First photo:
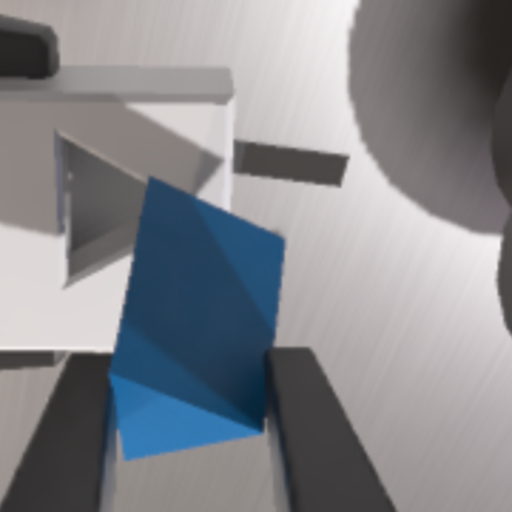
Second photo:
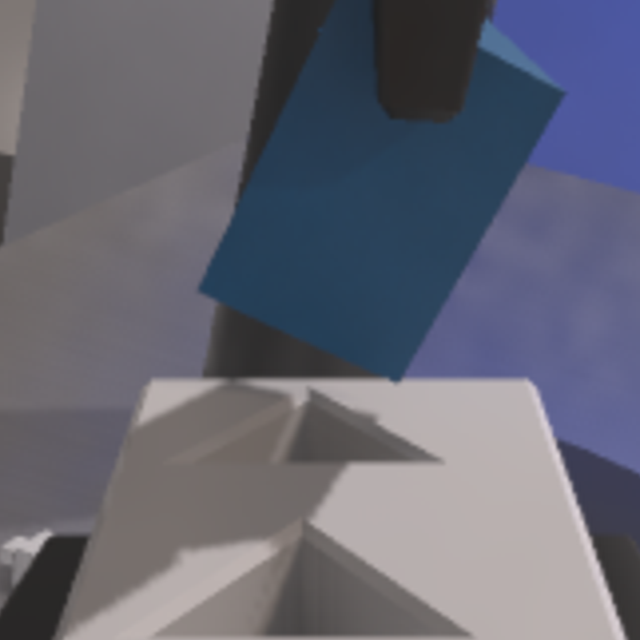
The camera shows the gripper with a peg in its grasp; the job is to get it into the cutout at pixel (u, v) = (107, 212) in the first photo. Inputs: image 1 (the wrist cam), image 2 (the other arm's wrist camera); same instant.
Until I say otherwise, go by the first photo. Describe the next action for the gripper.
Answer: Swing the peg's rear end 7.0° right and 27.1° closer to the camera, pivoting on its leading end. Move the peg 14.0 mm left and 1.2 mm farther from the camera. Then push it straight in.
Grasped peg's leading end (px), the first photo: (197, 231)
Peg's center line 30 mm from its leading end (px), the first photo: (170, 398)
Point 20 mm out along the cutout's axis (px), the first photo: (101, 266)
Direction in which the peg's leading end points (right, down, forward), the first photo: [0.13, -0.84, 0.53]
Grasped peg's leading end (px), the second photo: (300, 312)
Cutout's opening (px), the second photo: (306, 434)
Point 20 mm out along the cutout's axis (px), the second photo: (303, 237)
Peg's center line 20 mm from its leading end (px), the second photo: (386, 147)
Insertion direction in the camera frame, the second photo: [0.00, 0.90, 0.44]
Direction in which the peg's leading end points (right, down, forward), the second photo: [-0.45, 0.74, 0.51]
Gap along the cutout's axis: 8.8 mm
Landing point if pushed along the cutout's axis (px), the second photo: (301, 391)
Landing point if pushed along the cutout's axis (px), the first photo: (196, 209)

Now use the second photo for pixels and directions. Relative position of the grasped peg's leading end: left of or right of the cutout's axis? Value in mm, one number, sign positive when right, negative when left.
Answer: -0.4
